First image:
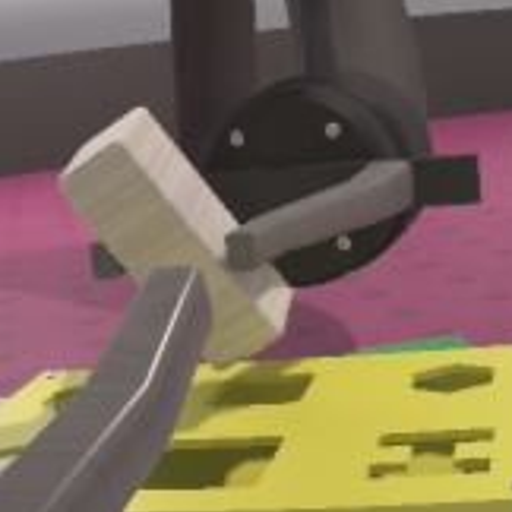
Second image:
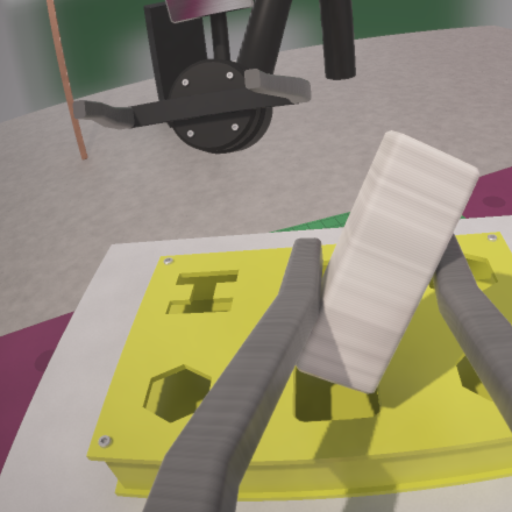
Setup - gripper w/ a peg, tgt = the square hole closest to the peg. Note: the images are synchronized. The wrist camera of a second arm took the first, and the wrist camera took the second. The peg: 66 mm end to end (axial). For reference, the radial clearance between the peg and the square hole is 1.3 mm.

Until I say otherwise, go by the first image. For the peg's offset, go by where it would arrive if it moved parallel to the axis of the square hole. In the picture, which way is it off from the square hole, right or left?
right
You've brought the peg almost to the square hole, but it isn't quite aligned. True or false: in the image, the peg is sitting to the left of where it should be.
False
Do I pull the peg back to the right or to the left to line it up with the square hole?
left
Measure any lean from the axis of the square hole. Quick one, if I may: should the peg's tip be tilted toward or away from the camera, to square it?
Toward
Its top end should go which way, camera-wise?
Away from the camera.
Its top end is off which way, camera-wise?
Toward the camera.
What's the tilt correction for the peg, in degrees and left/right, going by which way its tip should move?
31.1° left
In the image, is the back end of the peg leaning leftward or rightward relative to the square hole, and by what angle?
Leftward, 31.1°
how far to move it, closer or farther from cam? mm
closer, 3.9 mm
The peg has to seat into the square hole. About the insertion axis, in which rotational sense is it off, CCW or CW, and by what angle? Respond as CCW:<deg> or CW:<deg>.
CW:3.7
